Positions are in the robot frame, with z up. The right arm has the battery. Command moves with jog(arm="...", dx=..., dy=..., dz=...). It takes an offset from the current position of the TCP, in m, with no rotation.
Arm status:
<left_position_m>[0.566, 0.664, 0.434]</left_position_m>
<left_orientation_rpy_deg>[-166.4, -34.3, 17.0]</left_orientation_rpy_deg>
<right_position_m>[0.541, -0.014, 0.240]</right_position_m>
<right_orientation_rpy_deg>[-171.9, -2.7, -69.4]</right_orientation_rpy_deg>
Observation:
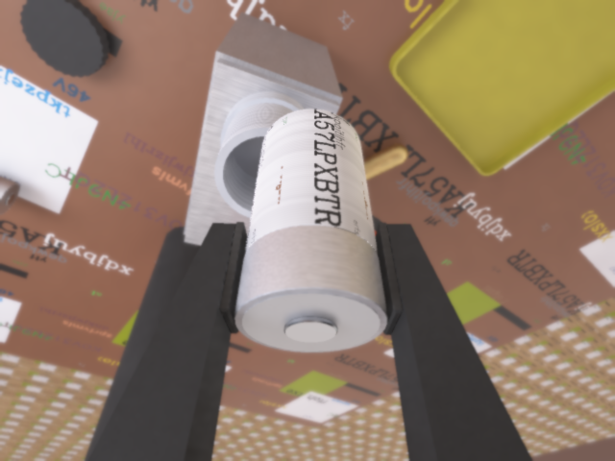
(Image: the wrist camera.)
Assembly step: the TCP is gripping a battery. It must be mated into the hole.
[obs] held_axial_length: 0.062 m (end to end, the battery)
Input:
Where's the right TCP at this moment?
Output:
[0.541, -0.014, 0.240]

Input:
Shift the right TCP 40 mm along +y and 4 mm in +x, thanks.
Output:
jog(arm="right", dx=0.004, dy=0.040, dz=0.000)
